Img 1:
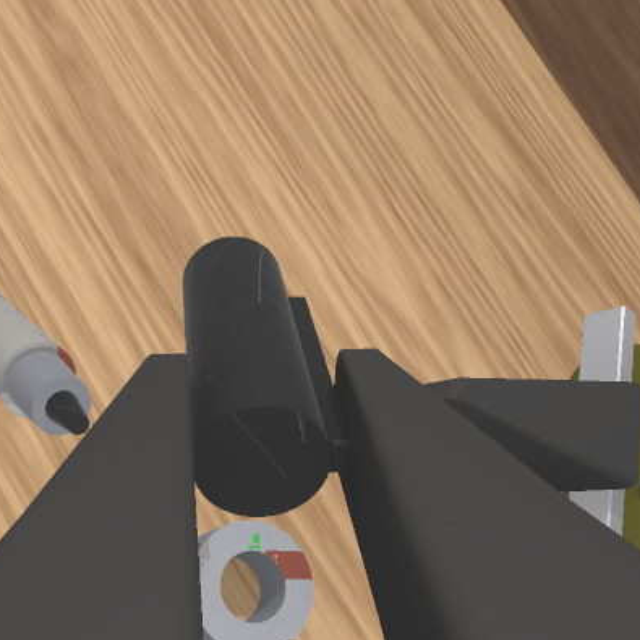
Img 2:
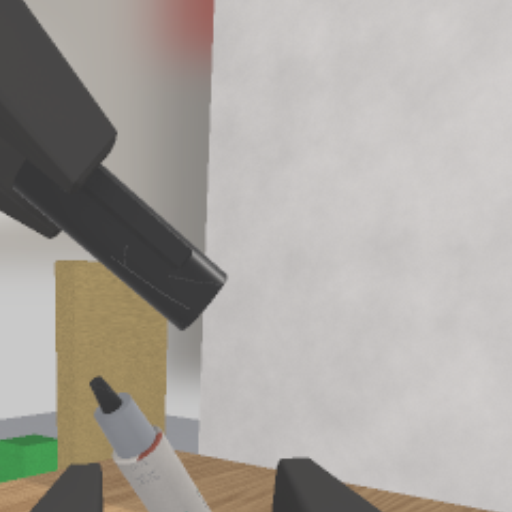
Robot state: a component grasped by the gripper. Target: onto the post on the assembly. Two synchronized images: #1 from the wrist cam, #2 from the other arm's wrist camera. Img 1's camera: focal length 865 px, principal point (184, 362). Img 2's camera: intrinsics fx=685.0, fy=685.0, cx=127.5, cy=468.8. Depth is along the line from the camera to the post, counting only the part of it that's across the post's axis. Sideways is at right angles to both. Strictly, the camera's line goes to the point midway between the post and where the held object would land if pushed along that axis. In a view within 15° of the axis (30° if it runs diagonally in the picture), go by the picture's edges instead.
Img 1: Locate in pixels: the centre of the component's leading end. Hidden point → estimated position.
(231, 281)
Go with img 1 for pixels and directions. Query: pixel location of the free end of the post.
(79, 424)
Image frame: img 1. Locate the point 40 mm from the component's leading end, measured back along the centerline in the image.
(254, 424)
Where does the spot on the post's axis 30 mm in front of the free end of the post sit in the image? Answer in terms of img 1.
(155, 504)
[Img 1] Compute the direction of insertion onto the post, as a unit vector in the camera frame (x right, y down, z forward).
[-0.45, -0.31, 0.84]
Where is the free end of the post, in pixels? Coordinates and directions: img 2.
(95, 380)
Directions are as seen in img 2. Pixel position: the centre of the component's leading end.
(204, 303)
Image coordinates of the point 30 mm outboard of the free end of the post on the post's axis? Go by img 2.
(30, 280)
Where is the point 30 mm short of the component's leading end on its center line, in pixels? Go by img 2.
(101, 214)
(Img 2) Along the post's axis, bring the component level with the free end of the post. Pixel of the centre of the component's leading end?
(219, 333)
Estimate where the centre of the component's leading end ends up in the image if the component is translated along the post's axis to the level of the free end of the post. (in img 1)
(207, 270)
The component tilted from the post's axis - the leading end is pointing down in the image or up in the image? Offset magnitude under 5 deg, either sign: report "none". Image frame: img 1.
Up
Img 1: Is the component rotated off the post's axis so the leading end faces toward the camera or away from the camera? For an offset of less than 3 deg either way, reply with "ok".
Away
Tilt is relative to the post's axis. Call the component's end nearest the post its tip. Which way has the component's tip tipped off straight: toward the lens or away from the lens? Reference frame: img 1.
Away from the lens, by 12°.
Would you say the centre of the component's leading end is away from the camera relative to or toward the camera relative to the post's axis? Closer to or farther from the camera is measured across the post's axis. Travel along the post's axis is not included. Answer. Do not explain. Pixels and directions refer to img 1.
Away
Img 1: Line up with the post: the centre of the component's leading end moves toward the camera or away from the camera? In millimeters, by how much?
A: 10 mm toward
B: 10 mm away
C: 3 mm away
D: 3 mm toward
D
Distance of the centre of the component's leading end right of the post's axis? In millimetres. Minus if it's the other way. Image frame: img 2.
32
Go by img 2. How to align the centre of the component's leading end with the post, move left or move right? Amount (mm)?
Left, 32 mm
